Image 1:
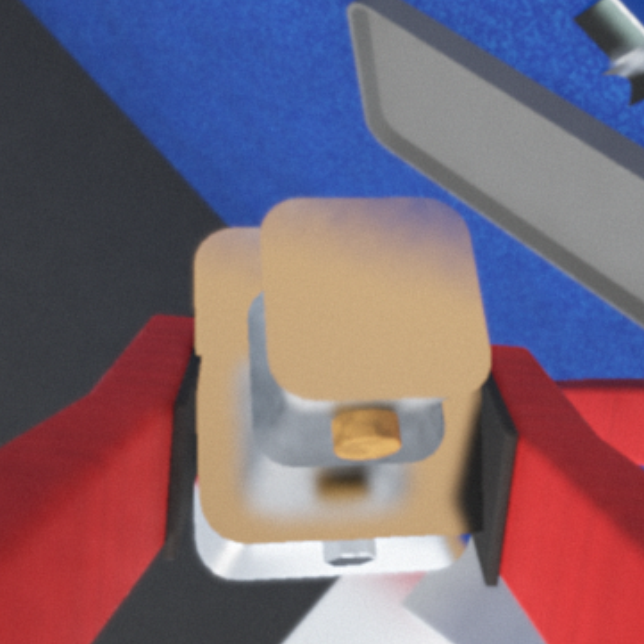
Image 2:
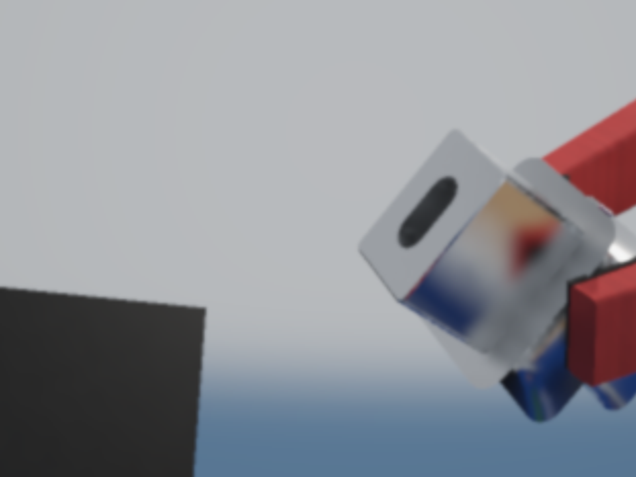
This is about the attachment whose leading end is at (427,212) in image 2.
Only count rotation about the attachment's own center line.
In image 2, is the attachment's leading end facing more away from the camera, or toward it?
toward
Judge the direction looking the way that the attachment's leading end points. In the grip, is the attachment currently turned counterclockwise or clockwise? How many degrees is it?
counterclockwise, 8.5°
